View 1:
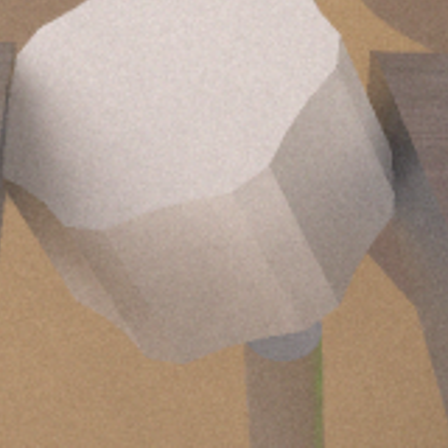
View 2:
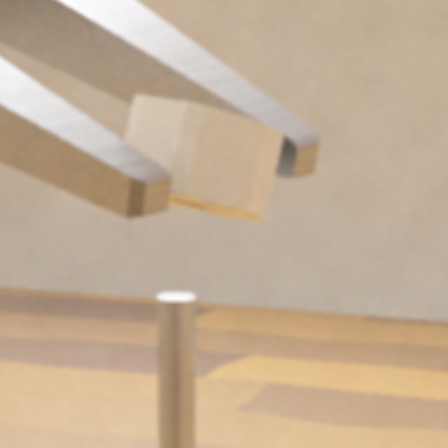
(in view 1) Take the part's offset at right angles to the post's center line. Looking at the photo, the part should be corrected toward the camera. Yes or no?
No

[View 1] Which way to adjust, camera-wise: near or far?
Far.

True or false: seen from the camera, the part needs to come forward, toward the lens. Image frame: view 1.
False

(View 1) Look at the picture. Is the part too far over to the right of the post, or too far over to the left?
left

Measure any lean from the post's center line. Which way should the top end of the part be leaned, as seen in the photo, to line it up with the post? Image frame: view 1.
Right
